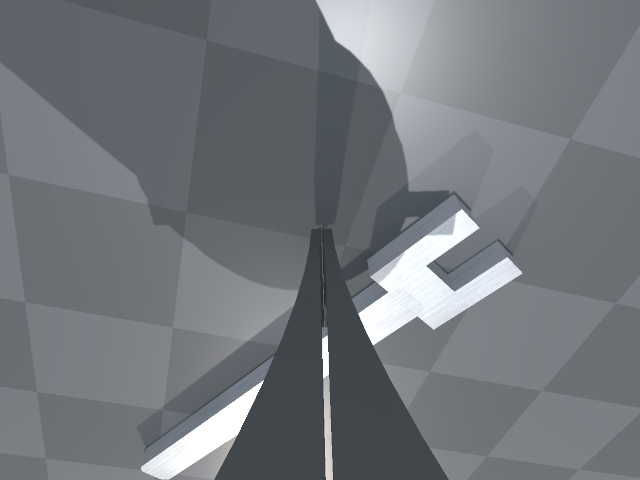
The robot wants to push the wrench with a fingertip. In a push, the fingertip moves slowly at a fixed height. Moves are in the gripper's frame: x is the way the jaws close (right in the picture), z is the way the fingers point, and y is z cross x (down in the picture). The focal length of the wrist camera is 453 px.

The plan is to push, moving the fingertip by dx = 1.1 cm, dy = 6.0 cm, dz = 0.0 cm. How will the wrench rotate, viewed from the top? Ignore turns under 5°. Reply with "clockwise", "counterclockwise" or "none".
clockwise

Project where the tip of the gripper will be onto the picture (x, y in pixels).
(350, 357)

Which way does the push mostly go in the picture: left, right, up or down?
down

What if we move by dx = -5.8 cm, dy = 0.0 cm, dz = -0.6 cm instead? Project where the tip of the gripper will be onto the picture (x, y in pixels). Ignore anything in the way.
(158, 261)

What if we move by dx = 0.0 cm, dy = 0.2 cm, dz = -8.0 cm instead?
(328, 459)

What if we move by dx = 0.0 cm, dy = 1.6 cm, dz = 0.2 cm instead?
(323, 276)
